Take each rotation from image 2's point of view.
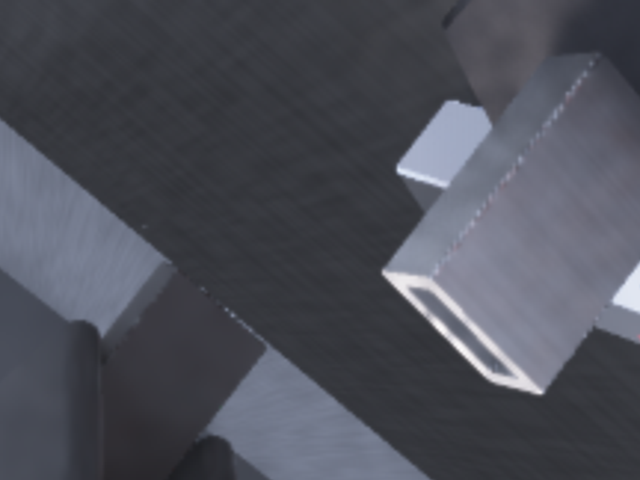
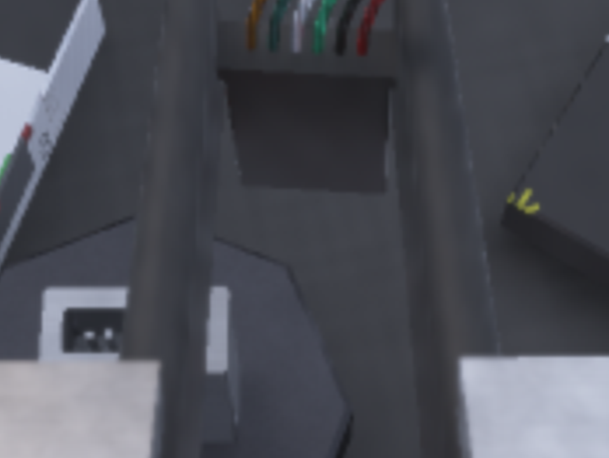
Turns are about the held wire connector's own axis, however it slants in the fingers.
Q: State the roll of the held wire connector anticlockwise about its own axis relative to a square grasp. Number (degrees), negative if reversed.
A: -5
